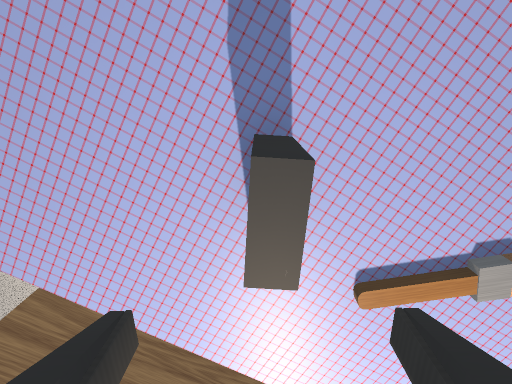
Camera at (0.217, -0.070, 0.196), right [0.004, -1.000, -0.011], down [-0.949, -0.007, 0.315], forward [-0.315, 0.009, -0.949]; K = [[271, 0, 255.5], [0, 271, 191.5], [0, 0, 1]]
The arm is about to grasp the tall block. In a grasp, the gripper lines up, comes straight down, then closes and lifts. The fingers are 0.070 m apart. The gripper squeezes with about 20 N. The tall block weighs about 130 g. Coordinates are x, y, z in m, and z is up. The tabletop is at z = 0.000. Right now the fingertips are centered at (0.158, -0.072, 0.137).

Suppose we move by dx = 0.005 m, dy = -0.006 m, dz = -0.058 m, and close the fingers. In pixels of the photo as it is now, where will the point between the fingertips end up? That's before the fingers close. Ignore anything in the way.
(274, 221)

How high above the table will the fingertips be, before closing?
0.079 m

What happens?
It's held firmly, and lifts cleanly.

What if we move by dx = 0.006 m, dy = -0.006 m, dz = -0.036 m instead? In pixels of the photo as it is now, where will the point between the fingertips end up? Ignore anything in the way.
(277, 240)

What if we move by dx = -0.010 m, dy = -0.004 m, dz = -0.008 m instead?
(276, 331)
